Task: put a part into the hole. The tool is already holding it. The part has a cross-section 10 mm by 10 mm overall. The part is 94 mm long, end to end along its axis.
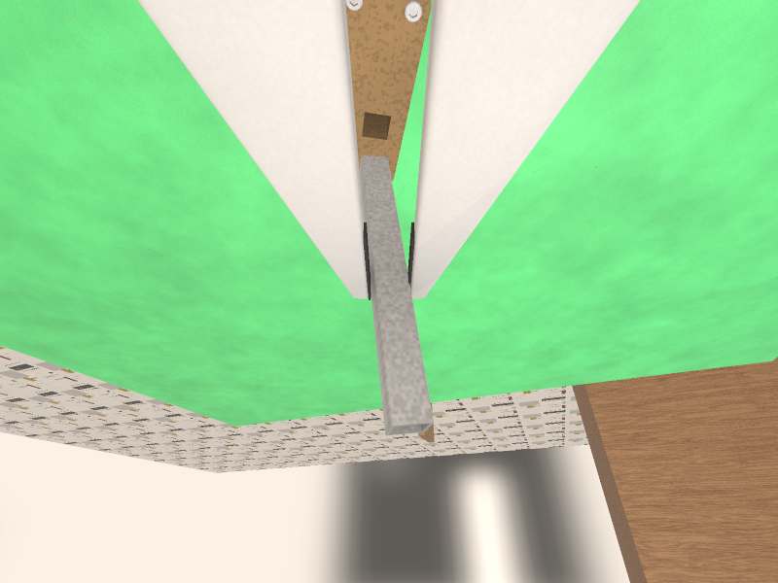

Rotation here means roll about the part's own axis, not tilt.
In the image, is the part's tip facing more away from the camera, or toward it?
Away

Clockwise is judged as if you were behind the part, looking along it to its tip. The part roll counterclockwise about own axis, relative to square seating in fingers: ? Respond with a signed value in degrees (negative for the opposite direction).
-8.4
